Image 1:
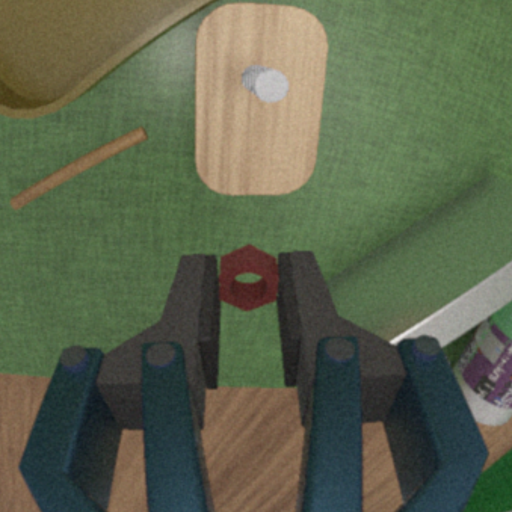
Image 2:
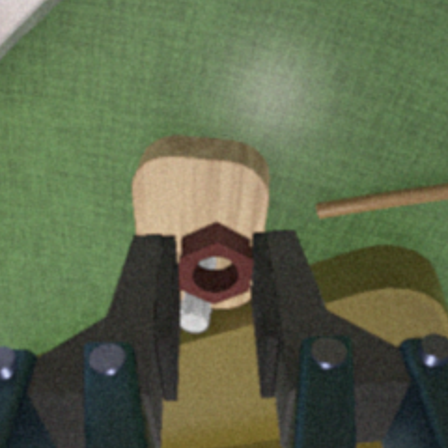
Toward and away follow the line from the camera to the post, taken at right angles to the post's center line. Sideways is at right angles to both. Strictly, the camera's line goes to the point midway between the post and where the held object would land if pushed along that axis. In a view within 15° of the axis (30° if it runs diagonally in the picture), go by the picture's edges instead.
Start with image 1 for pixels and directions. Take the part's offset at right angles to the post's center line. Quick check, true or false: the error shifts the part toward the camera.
False
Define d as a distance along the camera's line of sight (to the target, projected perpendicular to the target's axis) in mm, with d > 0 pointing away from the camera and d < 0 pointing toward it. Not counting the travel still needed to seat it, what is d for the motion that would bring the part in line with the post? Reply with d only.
-32.6
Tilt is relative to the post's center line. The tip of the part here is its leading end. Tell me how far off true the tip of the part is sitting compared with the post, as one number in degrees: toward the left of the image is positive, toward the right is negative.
-9°
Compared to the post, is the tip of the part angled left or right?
Right.
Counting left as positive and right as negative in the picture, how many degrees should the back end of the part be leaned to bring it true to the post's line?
-9°
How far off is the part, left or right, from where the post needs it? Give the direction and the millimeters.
24.5 mm left
